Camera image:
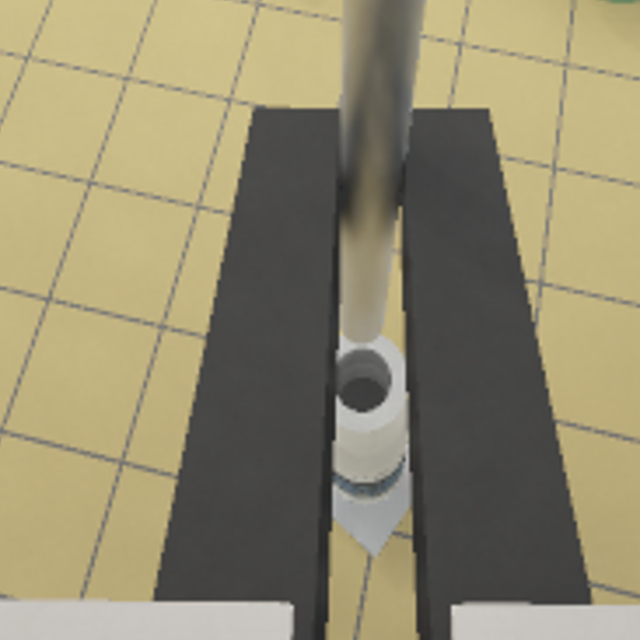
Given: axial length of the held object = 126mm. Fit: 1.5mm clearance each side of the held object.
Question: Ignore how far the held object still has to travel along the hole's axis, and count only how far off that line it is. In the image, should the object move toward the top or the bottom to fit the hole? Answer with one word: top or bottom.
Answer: bottom
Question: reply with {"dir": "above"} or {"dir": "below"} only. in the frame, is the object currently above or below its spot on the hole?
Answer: {"dir": "above"}
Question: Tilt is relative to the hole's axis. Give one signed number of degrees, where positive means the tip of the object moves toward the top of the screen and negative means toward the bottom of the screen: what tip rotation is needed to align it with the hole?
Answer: 3
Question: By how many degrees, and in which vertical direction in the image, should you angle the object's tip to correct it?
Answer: 3° up
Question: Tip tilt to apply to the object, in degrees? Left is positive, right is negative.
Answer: -2°
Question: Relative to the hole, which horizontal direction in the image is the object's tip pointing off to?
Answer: Left
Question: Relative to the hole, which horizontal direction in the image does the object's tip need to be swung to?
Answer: Right
